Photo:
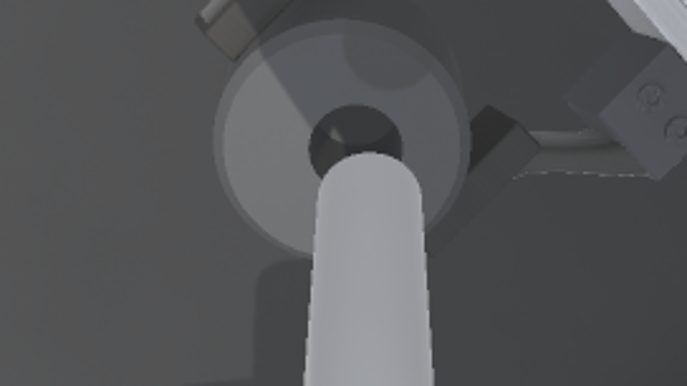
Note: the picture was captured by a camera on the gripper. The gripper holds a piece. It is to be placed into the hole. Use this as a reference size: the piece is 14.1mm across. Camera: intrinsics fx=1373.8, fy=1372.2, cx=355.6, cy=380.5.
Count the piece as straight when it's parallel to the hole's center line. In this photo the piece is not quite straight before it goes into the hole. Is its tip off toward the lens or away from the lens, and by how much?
Toward the lens, 3°
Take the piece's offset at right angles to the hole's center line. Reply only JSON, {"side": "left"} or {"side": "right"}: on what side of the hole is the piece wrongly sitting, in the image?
{"side": "right"}
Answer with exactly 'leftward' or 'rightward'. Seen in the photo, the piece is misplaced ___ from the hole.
rightward
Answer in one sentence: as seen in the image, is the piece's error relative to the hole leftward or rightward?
Its error is rightward.
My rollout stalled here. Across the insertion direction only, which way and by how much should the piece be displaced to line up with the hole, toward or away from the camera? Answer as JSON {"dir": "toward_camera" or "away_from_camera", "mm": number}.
{"dir": "away_from_camera", "mm": 5.0}
